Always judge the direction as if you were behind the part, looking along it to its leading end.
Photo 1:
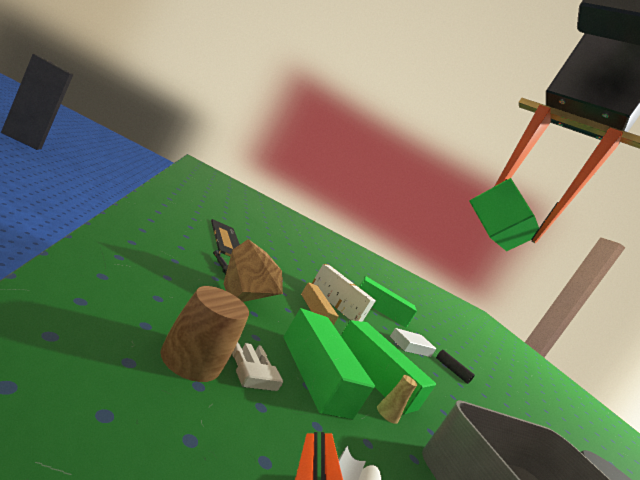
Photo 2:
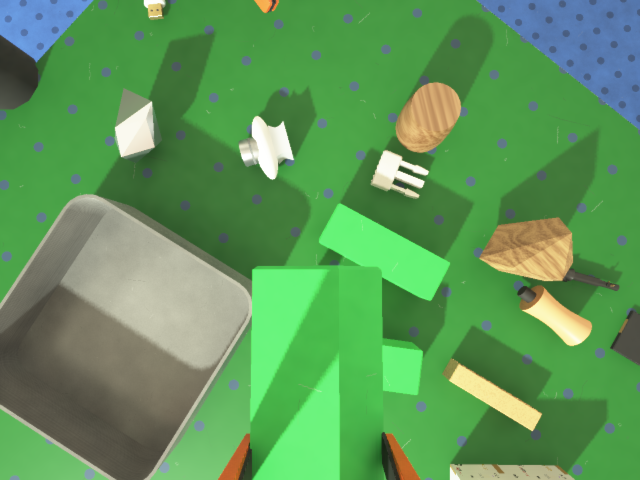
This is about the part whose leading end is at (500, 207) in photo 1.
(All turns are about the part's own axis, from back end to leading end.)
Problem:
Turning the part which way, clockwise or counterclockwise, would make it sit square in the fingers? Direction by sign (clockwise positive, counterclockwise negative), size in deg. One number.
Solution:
31
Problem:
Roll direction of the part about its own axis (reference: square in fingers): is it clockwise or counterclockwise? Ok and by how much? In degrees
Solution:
31° counterclockwise
